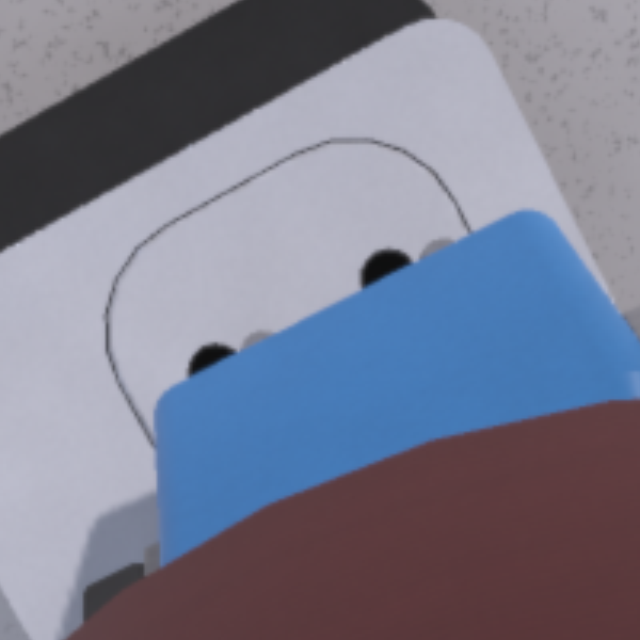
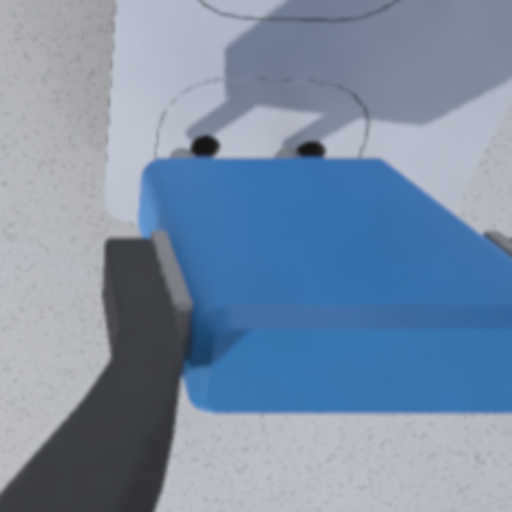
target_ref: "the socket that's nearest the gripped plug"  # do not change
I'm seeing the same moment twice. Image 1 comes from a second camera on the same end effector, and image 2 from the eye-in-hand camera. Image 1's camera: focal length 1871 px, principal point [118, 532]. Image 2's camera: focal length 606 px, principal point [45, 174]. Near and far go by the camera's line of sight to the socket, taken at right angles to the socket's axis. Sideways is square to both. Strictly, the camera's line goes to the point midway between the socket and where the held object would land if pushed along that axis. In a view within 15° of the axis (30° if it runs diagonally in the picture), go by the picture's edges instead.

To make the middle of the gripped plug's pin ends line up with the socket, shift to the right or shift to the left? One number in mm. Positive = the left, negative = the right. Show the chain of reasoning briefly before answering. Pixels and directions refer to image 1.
Tip at [351, 304], socket at [301, 325]
Gap along the axis ≈ 3.1 mm
Pushed straight in, it lands at [347, 302]
Its miss has a component of 45.1 px to the right
Scale that way ≈ 10.27 px/mm
Offset = 45.1 / 10.27 = 4.4 mm
Final answer: 4.4
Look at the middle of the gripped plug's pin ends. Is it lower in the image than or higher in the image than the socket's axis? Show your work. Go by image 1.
Tip at [351, 304], socket at [301, 325]
Gap along the axis ≈ 3.1 mm
Pushed straight in, it lands at [347, 302]
Its miss has a component of 22.5 px toward the top of the picture
Scale that way ≈ 10.3 px/mm
Offset = 22.5 / 10.3 = 2.2 mm
Final answer: higher
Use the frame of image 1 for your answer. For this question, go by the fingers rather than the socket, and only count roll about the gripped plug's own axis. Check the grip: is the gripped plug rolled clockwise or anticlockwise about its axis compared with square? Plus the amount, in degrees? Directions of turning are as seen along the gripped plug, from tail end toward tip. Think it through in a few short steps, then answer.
Across its tip, its midline runs from [243, 359] to [461, 248]
Square in the fingers, that would run from [243, 359] to [461, 248]
So it's rolled about 0°
Final answer: 0°
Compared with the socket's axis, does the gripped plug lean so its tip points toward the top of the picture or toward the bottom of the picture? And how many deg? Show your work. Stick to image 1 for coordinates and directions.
Tip at [351, 304]
30 mm back along its center line: [392, 428]
If it were straight, that would be at [393, 332]
The difference has a component of 97.2 px toward the bottom of the picture
At about 12.36 px/mm, that's 97.2 / 12.36 = 7.9 mm
Its tail end leans asin(7.9 / 30) = 15° that way, so its tip points toward the top of the picture
Final answer: up, 15°
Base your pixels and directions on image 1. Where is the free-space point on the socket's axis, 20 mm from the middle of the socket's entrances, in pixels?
[322, 344]
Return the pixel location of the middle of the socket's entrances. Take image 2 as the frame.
[257, 150]
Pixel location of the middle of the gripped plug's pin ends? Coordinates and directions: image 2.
[232, 157]
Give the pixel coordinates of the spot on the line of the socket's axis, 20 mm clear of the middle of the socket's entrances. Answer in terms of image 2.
[276, 222]
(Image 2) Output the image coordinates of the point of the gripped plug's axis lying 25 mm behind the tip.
[280, 224]
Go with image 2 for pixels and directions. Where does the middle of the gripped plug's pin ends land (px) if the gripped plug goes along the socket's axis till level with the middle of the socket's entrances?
[230, 147]
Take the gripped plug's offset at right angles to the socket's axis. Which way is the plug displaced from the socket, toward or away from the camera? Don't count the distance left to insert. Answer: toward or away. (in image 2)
toward
